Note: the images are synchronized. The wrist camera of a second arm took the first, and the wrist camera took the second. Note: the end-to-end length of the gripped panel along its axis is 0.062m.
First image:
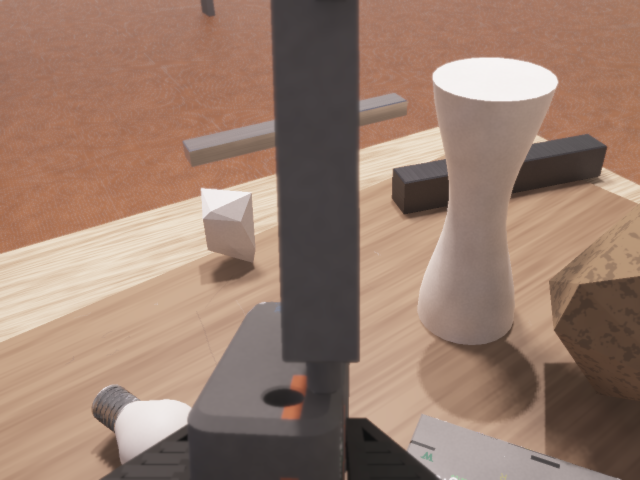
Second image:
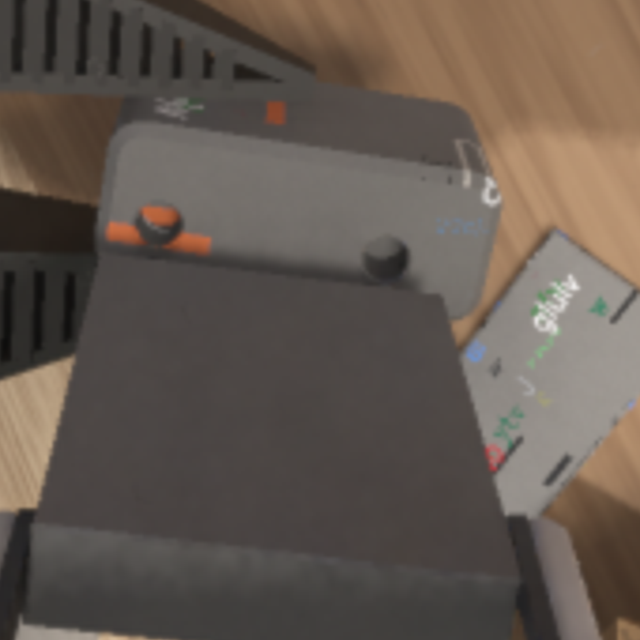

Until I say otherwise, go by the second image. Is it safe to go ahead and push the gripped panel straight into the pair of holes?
Not yet. Shift the gripped panel 1 mm right and 6 mm to the near side. Then guide it straight in.
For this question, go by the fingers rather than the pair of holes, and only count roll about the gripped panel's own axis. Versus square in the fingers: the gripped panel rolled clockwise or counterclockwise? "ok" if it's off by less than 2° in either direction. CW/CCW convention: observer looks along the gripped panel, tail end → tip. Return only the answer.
clockwise
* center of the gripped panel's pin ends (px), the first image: [328, 348]
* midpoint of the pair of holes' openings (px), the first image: [296, 354]
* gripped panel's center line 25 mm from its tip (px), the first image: [326, 202]
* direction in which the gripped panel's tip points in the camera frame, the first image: [0.02, 0.98, 0.21]
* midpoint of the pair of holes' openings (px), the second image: [272, 242]
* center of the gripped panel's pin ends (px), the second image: [266, 286]
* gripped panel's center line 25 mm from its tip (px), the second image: [268, 385]
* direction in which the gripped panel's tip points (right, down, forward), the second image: [-0.01, -0.25, 0.97]
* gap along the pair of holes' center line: 1 mm
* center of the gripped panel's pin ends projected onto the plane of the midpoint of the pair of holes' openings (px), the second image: [266, 281]
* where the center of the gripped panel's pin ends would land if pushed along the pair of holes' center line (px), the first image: [328, 355]
